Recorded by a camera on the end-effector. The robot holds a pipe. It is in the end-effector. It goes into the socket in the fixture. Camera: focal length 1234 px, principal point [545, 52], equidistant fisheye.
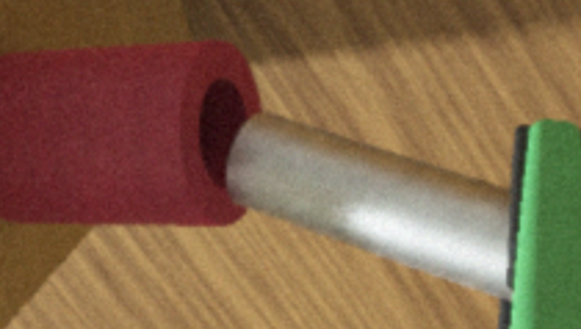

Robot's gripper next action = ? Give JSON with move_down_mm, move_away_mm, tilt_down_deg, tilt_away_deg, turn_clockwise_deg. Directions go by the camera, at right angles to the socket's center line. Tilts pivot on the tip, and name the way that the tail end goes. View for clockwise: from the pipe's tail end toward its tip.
{"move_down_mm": -2.8, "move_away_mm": -1.6, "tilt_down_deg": -17, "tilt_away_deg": 5, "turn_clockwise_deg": 0}
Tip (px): [254, 158]
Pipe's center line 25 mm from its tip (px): [461, 228]
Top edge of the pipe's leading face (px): [265, 111]
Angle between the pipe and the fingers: 67 degrees
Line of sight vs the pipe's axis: 61 degrees
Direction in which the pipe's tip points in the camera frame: [-0.92, -0.25, 0.31]
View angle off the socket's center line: 63 degrees
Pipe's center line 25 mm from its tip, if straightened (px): [476, 153]
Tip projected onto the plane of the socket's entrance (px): [231, 158]
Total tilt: 18 degrees
